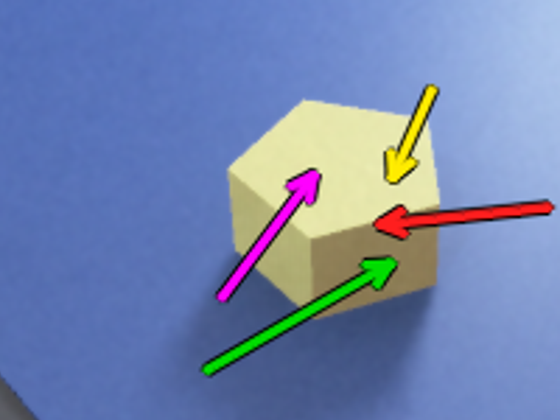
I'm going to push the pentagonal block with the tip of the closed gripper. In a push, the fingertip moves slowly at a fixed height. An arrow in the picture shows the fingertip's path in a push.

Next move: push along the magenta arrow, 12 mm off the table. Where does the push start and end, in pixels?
From (222, 297) to (313, 175)

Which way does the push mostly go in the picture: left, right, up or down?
up

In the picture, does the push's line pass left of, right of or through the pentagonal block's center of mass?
Left of it

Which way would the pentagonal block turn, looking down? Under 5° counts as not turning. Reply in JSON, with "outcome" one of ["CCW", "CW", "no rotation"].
{"outcome": "CW"}
